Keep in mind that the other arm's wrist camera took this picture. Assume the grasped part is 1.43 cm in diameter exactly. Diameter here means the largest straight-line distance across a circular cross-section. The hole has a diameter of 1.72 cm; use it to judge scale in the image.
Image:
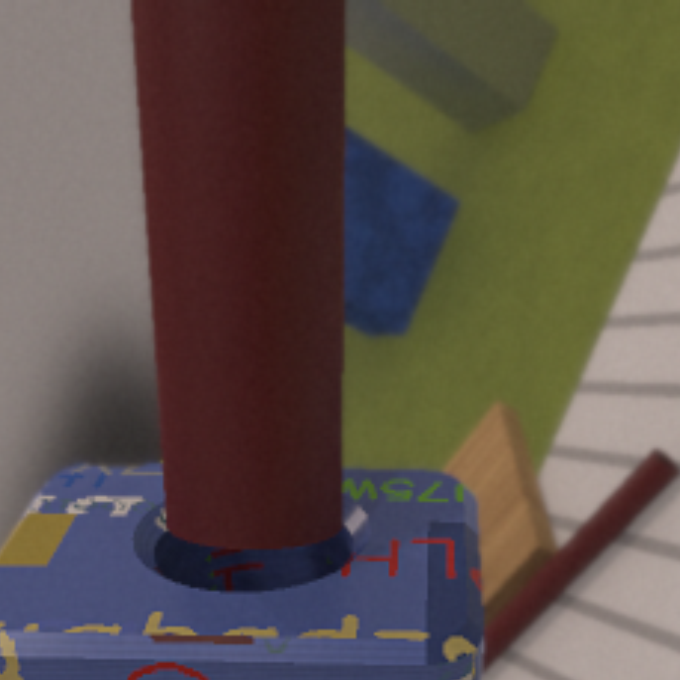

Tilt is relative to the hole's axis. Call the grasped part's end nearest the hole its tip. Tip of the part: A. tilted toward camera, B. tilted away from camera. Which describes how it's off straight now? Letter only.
A
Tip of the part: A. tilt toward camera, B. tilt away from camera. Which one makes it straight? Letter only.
B
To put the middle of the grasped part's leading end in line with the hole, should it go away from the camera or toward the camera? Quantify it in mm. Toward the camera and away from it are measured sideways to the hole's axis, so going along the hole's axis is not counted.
Away, 3.6 mm
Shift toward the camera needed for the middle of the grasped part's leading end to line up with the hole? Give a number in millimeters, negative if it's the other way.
-3.6
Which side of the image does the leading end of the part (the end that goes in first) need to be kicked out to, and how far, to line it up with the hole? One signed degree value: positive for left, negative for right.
-4°
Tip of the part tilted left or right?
Left
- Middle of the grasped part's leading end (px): (255, 523)
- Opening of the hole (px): (253, 530)
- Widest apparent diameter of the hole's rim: 202 px
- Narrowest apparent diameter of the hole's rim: 96 px
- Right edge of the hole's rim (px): (352, 523)
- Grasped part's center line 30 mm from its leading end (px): (242, 101)
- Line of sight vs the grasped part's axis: 74°
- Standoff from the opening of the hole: 2.5 mm
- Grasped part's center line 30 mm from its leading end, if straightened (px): (216, 104)
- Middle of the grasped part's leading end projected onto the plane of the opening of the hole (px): (258, 550)
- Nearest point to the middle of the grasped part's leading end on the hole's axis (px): (250, 503)
